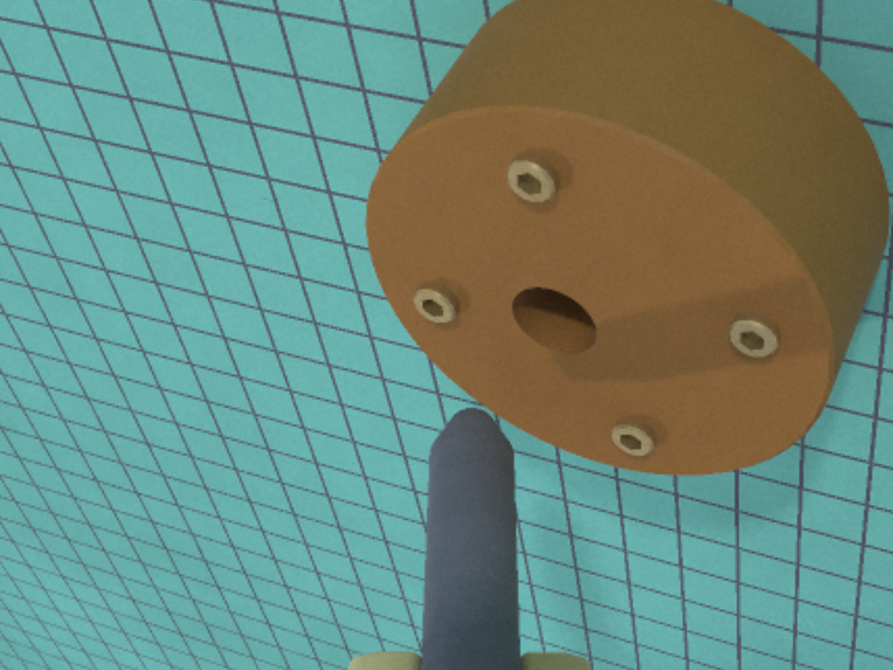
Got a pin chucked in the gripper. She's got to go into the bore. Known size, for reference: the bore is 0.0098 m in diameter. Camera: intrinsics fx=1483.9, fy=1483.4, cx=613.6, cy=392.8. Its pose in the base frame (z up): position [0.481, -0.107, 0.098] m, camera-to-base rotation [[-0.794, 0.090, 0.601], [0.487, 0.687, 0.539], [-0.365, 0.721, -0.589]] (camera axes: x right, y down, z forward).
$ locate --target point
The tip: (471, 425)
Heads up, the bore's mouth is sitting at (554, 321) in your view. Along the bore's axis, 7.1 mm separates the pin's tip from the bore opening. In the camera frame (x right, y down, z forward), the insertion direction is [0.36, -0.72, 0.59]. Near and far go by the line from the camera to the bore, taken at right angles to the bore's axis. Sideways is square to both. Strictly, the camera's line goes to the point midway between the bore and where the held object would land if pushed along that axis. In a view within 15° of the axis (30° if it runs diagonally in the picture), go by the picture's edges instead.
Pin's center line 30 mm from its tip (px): (471, 619)
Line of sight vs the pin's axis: 39°
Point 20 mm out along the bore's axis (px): (476, 460)
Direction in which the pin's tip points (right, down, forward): [-0.07, -0.61, 0.79]
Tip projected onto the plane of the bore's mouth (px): (497, 379)
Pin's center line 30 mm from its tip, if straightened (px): (346, 643)
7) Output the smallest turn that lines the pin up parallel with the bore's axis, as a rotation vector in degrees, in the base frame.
[2, 29, 0]
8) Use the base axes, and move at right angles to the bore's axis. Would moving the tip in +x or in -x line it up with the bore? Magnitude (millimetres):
-x, 13.2 mm
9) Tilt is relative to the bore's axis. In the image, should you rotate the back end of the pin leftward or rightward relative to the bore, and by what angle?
Leftward, 18°
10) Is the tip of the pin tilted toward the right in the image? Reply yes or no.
no
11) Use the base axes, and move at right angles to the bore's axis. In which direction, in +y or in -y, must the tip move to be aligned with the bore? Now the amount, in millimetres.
-y, 7.3 mm
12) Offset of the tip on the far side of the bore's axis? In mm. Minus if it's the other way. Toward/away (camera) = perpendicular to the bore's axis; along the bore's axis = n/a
15.0
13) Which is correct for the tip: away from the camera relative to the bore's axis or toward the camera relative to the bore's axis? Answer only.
Away
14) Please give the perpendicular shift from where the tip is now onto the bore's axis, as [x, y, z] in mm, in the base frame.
[-13.2, -7.3, 0.0]
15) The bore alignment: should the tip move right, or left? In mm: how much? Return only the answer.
Right, 2.2 mm
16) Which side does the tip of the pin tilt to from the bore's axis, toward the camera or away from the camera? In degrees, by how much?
Away, 23°
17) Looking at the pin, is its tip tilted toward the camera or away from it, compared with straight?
away
